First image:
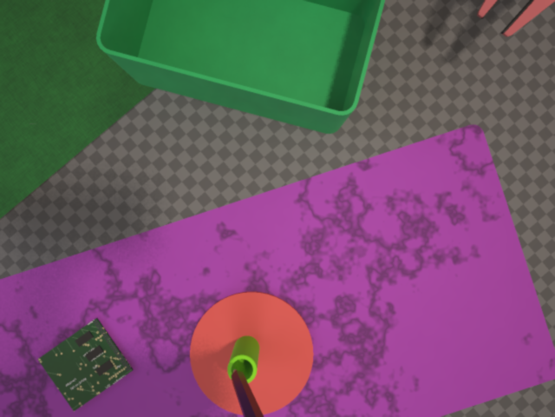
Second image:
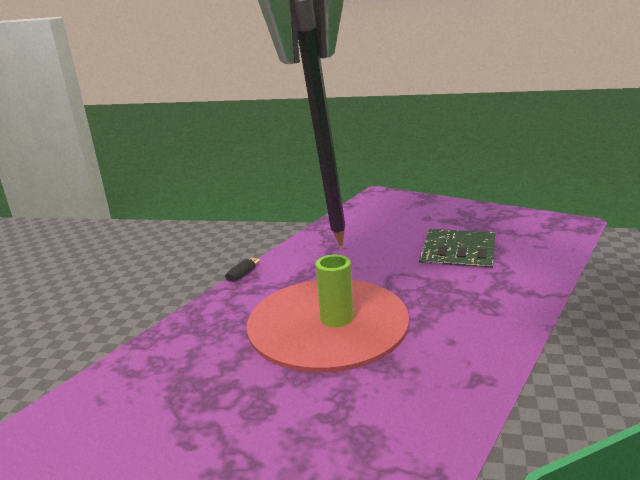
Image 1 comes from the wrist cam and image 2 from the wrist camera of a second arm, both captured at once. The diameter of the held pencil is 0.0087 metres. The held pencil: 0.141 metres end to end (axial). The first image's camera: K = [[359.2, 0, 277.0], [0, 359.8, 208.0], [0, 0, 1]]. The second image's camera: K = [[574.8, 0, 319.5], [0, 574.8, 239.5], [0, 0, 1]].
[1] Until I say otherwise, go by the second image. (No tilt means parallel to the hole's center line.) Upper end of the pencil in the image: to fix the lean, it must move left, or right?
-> right

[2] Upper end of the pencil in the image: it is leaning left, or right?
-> left

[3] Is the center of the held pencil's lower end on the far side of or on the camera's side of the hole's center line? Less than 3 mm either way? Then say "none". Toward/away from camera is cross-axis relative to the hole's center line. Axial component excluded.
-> none

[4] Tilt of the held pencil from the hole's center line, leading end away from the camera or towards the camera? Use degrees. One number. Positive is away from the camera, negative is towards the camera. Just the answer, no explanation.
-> 15

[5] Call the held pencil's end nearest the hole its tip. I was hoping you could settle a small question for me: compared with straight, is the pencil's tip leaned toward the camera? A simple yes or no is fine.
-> No
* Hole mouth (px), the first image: [242, 369]
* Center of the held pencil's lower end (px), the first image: [234, 370]
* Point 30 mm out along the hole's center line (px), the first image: [237, 392]
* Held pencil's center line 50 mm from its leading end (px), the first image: [244, 395]
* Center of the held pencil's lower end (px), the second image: [341, 249]
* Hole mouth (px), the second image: [333, 262]
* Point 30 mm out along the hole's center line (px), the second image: [329, 213]
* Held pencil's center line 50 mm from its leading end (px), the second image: [330, 177]
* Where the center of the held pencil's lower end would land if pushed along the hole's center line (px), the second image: [342, 261]
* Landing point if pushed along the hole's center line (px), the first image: [235, 365]

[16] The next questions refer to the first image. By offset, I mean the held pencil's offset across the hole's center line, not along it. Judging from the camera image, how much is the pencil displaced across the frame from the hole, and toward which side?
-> 4.9 mm toward the left

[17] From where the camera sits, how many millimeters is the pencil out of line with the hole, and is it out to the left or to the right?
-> 4.9 mm, to the left
